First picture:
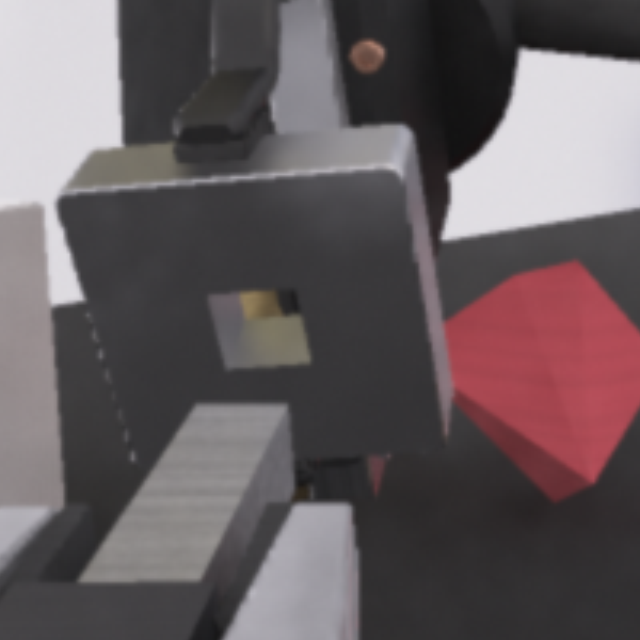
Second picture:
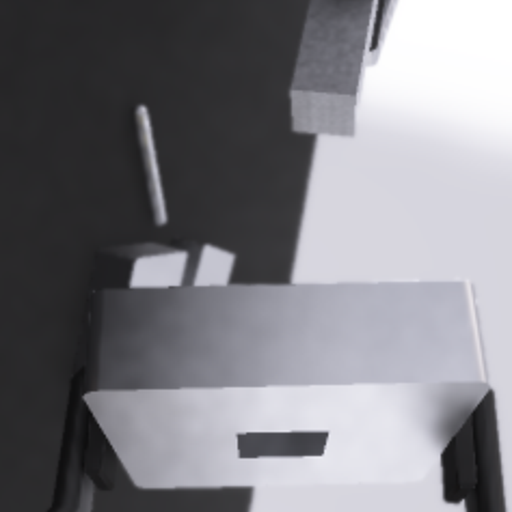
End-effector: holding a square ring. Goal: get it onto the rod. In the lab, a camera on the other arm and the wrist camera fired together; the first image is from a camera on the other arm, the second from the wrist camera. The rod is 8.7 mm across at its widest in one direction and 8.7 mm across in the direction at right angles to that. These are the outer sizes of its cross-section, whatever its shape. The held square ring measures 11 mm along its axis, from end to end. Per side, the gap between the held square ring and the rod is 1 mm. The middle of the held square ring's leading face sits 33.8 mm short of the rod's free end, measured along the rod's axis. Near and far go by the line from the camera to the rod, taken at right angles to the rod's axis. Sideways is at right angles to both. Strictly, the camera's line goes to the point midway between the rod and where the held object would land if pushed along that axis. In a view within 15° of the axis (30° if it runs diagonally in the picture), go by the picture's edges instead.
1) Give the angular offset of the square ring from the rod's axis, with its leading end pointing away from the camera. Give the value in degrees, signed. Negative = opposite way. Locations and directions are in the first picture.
+11
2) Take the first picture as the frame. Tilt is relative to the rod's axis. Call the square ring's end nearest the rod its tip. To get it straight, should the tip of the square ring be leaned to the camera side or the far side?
Lean it 11° to the camera side.
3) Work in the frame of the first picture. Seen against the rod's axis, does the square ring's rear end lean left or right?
Left
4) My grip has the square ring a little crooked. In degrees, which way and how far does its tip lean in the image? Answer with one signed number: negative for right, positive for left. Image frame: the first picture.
-7°
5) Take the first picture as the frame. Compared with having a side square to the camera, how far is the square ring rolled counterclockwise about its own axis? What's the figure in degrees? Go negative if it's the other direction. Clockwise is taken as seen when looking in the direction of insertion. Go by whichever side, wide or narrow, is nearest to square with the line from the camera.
-28
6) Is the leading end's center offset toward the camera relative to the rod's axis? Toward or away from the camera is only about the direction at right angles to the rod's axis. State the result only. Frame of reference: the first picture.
No
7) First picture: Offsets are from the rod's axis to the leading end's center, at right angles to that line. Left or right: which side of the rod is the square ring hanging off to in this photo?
left
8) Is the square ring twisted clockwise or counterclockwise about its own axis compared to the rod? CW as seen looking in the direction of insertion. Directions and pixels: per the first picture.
Clockwise
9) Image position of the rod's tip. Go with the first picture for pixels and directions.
(245, 447)
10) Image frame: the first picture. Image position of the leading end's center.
(259, 329)
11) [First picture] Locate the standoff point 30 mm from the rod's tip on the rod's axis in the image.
(305, 336)
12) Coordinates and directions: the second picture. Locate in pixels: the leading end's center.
(278, 357)
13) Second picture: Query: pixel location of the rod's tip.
(323, 114)
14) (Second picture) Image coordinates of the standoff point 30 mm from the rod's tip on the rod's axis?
(284, 309)
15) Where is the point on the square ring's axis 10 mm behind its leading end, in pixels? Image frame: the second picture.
(281, 433)
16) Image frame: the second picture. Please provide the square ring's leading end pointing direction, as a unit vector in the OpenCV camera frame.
[-0.02, -0.90, 0.43]
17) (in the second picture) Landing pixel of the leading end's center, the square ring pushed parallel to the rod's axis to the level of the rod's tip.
(320, 142)
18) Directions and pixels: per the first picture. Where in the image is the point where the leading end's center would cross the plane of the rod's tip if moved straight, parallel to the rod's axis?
(181, 452)
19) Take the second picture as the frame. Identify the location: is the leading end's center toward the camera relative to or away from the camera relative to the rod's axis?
Away
